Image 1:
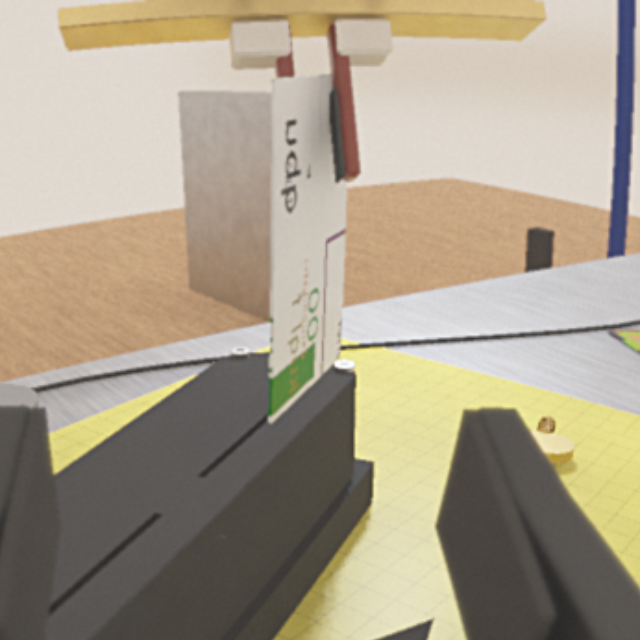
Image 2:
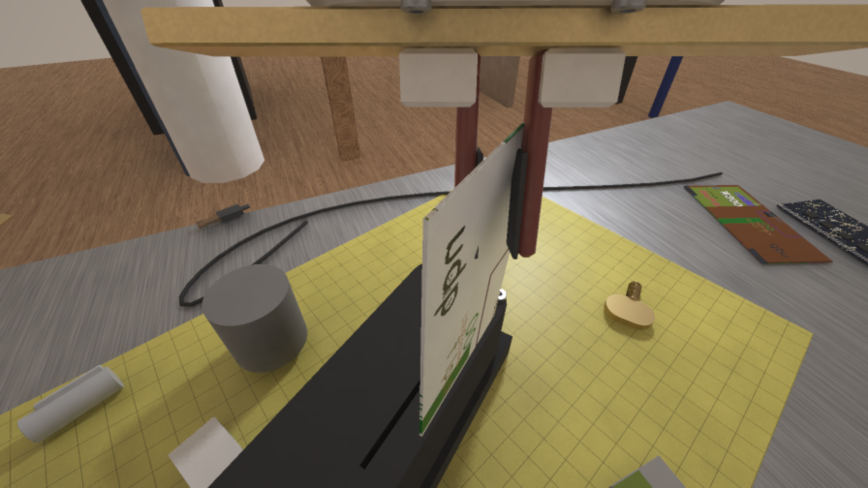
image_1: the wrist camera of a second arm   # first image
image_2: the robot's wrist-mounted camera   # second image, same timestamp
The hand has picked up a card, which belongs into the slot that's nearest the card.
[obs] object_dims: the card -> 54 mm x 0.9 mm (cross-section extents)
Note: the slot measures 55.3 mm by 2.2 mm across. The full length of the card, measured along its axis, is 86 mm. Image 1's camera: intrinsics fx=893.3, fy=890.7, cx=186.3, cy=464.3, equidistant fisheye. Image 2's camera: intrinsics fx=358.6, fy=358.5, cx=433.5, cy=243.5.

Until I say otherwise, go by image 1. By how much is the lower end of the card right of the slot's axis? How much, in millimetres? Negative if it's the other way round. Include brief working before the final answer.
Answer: Lower end at [307, 387], slot at [247, 435]
Gap along the axis ≈ 11.2 mm
Pushed straight in, it lands at [307, 423]
Its miss has a component of 60.7 px right
Scale that way ≈ 3.55 px/mm
Offset = 60.7 / 3.55 = 17.1 mm
So: +17.1
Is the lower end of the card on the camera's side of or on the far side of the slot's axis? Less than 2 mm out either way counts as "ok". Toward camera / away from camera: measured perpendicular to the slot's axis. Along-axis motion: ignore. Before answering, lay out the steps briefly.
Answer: Image 1: lower end at [307, 387], slot at [247, 435]
Image 2: lower end at [461, 367], slot at [411, 395]
Let g be the gap along the axis, d the offset away from image 1's camera, and s the offset to the right in image 1
s ≈ 17.1 mm
In image 1 it looks 13.1 mm out along the axis: 0.91 g + 0.41 d - 0.02 s = 13.1
In image 2 it looks 7.3 mm out along the axis: 0.44 g + 0.87 d - 0.25 s = 7.3
Solving: g = 11.4 mm, d = 7.6 mm
So: far side
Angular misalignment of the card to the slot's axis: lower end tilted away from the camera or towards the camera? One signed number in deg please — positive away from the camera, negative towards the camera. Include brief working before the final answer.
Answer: If it were straight, the card would be seen about 69° from end-on
It's seen about 68° from end-on
Its top leans 69 - 68 = 1° towards the camera, so its lower end points away from the camera
So: +1
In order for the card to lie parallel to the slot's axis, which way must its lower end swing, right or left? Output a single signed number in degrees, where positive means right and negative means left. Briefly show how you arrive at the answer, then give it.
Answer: Lower end at [307, 387]
50 mm back along its center line: [312, 211]
If it were straight, that would be at [305, 211]
The difference has a component of 6.9 px right
At about 3.81 px/mm, that's 6.9 / 3.81 = 1.8 mm
Its top leans asin(1.8 / 50) = 2° that way, so its lower end points left
So: +2
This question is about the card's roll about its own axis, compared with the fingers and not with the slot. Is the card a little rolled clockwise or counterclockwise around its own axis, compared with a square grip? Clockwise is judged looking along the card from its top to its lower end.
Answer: clockwise
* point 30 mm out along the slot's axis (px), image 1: [243, 332]
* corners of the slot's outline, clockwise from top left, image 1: [196, 476], [282, 400], [289, 401], [204, 477]
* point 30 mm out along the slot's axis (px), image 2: [407, 350]
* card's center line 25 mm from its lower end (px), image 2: [468, 327]
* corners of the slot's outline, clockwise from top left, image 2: [447, 339], [452, 342], [365, 469], [359, 465]
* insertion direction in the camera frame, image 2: [0.00, 0.75, 0.66]
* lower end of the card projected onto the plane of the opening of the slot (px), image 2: [460, 382]
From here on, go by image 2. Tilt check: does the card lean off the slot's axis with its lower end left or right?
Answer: left
